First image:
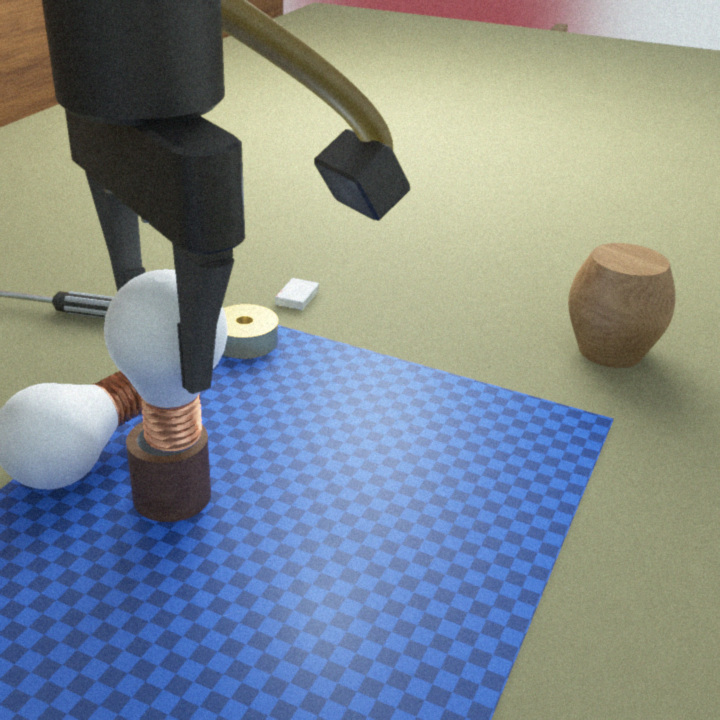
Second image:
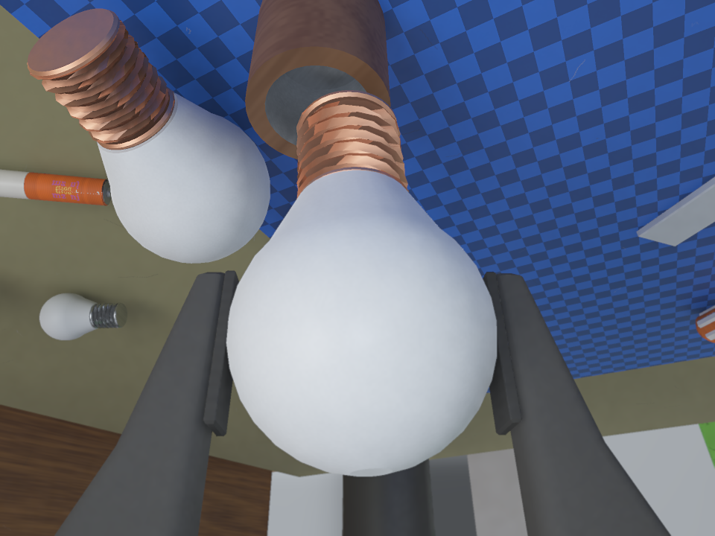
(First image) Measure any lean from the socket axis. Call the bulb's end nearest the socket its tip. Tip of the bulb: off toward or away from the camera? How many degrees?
Away, 2.6°
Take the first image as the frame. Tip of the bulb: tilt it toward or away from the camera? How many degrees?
Toward, 2.6°
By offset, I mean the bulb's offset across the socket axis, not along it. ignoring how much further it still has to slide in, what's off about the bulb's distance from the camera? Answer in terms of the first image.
it's too close
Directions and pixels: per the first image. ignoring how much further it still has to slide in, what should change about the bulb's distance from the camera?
make it farther
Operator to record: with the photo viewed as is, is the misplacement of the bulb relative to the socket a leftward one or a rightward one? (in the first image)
Rightward
